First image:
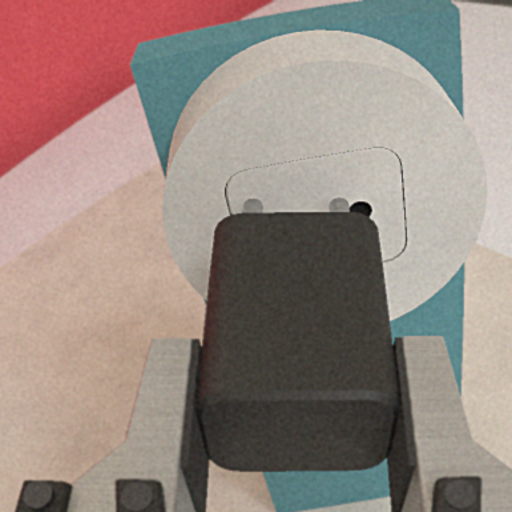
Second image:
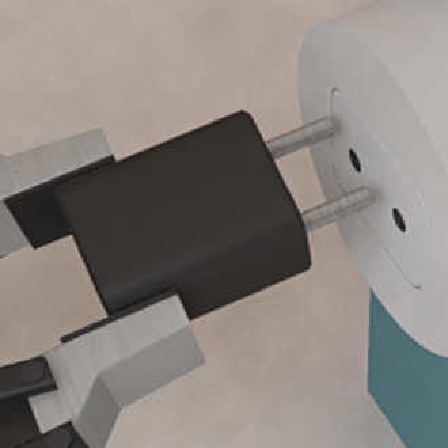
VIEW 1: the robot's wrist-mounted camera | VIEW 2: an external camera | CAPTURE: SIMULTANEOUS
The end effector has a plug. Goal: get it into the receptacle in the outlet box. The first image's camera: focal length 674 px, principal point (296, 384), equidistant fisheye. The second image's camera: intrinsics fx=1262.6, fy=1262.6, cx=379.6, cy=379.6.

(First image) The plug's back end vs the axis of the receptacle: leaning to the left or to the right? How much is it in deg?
6 deg left
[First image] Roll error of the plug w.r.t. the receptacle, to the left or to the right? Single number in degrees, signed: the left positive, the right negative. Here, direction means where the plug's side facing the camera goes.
-8
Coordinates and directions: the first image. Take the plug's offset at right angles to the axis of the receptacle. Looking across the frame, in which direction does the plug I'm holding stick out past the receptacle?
To the left.
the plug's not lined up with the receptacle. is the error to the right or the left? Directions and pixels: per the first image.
to the left
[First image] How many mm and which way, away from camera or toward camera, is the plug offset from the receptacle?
7 mm toward the camera.
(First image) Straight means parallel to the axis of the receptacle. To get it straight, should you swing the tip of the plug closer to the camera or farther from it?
farther
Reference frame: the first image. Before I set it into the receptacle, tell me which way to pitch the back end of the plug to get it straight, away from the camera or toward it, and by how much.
Toward the camera by 7°
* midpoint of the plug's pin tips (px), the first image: (296, 203)
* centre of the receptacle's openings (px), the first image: (319, 218)
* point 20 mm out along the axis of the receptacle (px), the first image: (330, 269)
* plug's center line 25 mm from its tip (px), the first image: (296, 285)
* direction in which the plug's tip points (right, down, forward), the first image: [-0.01, -0.82, 0.58]
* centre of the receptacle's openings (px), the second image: (376, 189)
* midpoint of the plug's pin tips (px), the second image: (351, 159)
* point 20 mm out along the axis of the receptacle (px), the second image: (295, 225)
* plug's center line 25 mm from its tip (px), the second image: (244, 204)
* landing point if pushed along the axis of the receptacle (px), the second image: (366, 152)
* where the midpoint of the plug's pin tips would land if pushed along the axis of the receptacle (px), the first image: (294, 195)
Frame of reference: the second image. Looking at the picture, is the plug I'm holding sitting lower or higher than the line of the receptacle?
higher
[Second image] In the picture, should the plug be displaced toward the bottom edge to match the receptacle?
Yes
